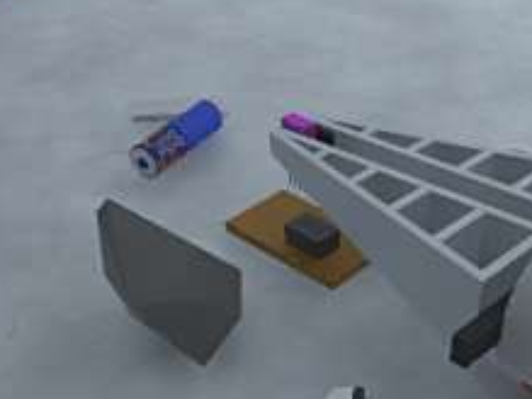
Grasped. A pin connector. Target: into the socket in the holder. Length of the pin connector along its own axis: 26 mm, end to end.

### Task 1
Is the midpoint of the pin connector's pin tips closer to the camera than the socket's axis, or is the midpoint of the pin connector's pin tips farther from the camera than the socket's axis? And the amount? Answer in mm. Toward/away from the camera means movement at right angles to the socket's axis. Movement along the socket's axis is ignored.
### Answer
Farther, 3.6 mm
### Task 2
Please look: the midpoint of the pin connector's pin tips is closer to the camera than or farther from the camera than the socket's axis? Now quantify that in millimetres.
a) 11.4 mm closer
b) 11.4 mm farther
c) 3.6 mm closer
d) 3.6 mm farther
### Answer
d
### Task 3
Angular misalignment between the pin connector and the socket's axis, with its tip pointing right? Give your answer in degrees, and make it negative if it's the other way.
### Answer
0
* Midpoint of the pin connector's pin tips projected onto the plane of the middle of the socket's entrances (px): [301, 220]
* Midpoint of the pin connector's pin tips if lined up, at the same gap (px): [311, 192]
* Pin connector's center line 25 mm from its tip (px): [298, 121]
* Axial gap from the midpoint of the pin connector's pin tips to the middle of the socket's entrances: 14.5 mm
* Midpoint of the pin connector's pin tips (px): [300, 186]
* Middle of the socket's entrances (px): [312, 225]
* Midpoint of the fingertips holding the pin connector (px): [291, 133]
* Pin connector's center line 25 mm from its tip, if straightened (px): [298, 122]
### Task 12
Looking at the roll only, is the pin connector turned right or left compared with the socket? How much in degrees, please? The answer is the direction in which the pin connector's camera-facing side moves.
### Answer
Unclear from this view: somewhere between 21 deg left and 24 deg right. I'd look again from closer, or from another side.
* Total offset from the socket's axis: 5.6 mm
